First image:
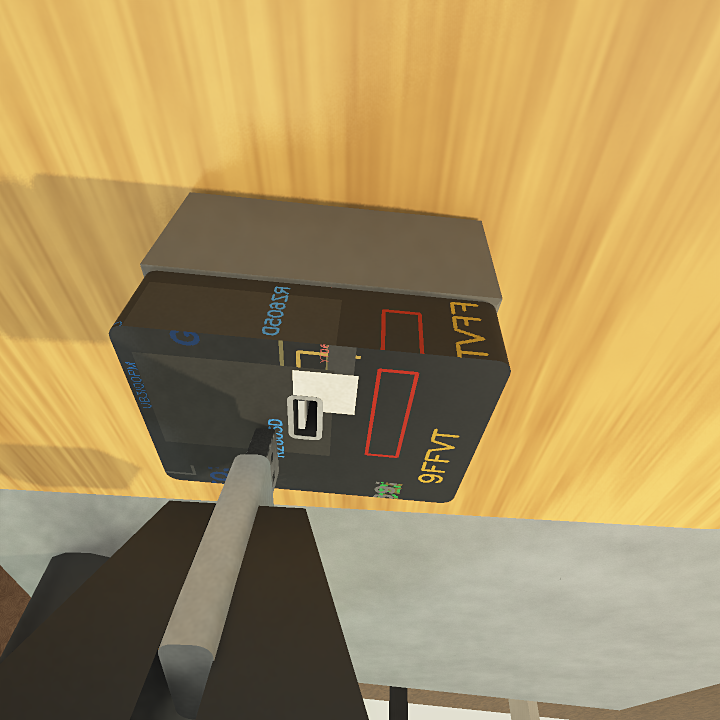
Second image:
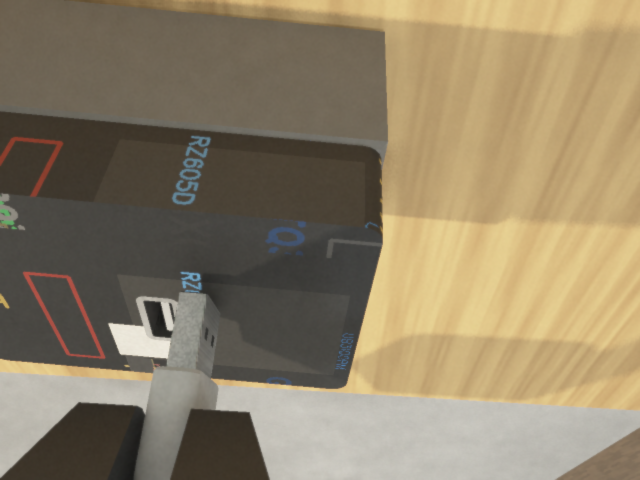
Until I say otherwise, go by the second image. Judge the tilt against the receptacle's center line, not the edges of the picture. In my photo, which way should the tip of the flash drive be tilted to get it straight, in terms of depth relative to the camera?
Away from the camera

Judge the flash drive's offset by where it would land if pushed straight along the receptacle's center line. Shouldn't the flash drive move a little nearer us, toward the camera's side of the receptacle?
No

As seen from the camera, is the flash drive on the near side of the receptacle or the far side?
near

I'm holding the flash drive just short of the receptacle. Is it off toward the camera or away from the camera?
It's off toward the camera.

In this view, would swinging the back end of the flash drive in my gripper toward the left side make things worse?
No

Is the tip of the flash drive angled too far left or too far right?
Too far left

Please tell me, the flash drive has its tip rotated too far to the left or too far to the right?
Too far to the left.

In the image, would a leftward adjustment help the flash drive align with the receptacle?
Yes

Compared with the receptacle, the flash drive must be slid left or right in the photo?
Left

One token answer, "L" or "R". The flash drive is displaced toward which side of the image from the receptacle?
R
